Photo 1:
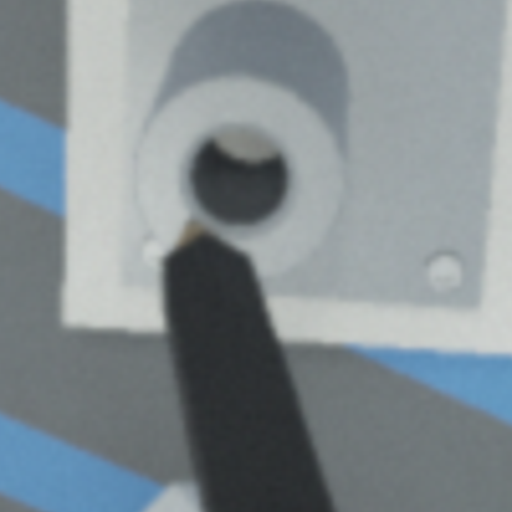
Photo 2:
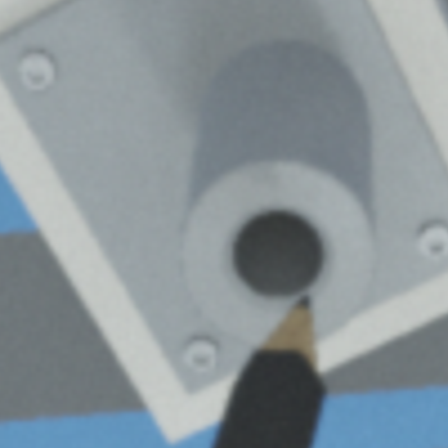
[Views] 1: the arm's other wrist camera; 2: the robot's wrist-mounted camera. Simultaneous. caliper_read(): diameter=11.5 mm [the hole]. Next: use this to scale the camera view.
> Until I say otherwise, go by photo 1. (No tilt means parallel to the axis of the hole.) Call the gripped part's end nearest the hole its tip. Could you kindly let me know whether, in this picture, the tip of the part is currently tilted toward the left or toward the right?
The tip is tilted toward the left.

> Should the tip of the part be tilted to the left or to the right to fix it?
The tip should be tilted to the right.

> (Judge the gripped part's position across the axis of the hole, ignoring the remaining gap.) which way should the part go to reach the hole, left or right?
right

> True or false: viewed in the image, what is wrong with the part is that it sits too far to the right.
False

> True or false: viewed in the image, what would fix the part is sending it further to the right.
True
